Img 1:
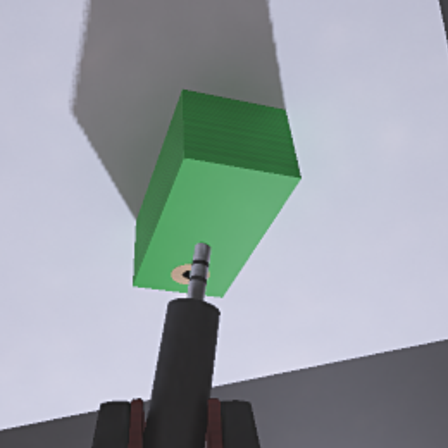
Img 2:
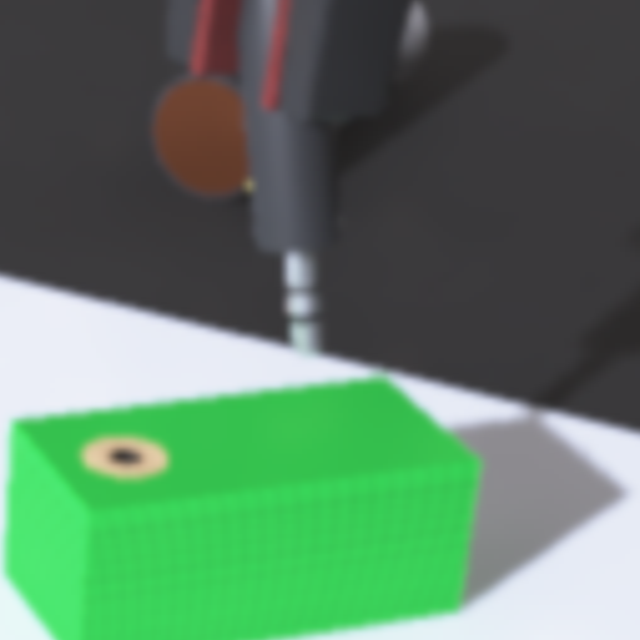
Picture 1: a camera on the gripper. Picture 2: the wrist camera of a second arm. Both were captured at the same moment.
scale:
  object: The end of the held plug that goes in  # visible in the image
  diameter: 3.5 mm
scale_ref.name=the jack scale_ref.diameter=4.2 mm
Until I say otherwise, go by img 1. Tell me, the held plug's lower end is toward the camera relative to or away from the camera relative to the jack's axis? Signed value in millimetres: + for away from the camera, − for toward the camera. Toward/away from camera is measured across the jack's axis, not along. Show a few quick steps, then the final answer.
Img 1: leading end at (203, 245), jack at (190, 274)
Img 2: leading end at (309, 352), jack at (125, 457)
Let g be the gap along the axis, d the offset away from img 1's camera, and s the offset to the right in img 1
s ≈ 3.2 mm
In img 1 it looks -5.8 mm out along the axis: 0.86 g + 0.51 d - 0.01 s = -5.8
In img 2 it looks 14.2 mm out along the axis: 0.9 g - 0.3 d - 0.33 s = 14.2
Solving: g = 8.4 mm, d = -25.5 mm
Final answer: -25.5
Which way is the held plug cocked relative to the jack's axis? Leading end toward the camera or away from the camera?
toward
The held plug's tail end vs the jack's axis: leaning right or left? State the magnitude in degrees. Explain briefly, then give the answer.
Leading end at (203, 245)
30 mm back along its center line: (180, 397)
If it were straight, that would be at (211, 395)
The difference has a component of 31.1 px left
At about 5.86 px/mm, that's 31.1 / 5.86 = 5.3 mm
Its tail end leans asin(5.3 / 30) = 10° that way, so its leading end points right
Final answer: 10° left
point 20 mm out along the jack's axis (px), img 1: (192, 351)
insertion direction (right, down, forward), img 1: [-0.01, -0.72, 0.69]
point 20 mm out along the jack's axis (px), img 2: (137, 297)
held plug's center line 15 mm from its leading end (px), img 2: (298, 231)
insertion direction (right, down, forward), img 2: [-0.09, 0.85, 0.52]
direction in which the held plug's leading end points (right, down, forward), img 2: [0.09, 0.88, 0.46]
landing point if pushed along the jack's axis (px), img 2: (302, 416)
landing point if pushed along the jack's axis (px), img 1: (201, 212)
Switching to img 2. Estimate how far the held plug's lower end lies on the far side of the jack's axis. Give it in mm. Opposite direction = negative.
+15.6
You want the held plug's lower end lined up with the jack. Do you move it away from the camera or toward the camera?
toward
